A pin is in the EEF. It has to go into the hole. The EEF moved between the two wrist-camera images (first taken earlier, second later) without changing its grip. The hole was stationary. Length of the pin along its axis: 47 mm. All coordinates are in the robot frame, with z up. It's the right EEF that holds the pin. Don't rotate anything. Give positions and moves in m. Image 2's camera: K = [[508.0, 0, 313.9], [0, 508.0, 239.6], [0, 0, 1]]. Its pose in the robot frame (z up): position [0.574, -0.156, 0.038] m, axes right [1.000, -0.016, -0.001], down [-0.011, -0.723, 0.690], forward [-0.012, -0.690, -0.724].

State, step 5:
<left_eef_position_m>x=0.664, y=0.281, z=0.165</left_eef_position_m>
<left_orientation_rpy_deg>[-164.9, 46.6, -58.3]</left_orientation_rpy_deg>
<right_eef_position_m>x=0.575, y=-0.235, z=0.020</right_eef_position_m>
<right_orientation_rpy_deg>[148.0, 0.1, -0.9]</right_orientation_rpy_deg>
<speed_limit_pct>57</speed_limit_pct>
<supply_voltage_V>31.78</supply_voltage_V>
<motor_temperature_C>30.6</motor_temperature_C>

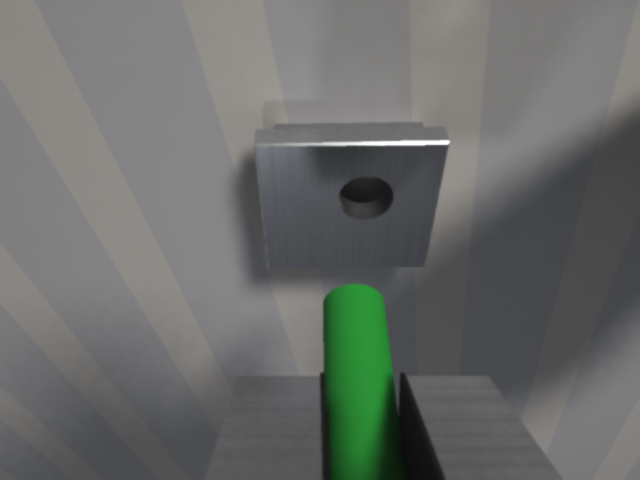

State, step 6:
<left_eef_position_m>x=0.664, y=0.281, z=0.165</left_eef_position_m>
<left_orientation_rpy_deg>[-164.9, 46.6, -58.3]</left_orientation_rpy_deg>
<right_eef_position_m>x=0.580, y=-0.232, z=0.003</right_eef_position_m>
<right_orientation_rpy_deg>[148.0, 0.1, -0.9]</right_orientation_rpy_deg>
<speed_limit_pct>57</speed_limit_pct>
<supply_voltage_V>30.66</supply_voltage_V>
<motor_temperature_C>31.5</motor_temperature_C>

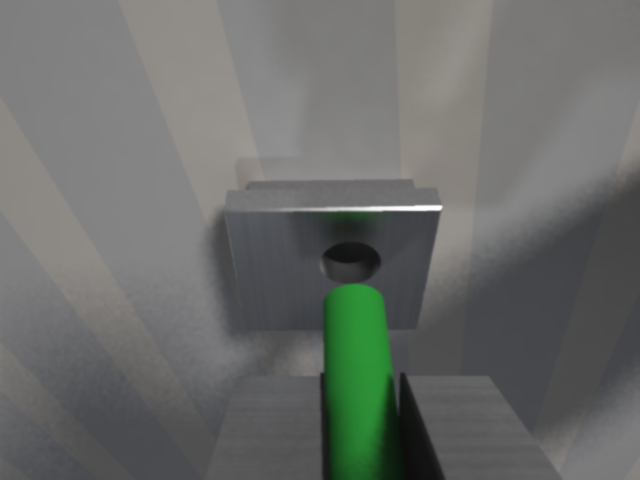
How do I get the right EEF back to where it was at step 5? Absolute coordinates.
x=0.575, y=-0.235, z=0.020

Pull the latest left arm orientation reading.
[-164.9, 46.6, -58.3]

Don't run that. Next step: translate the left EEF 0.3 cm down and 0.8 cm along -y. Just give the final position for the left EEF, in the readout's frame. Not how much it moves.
x=0.664, y=0.273, z=0.162

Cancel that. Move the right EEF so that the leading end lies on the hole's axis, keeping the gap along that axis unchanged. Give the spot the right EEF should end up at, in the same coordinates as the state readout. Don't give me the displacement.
x=0.580, y=-0.232, z=0.003
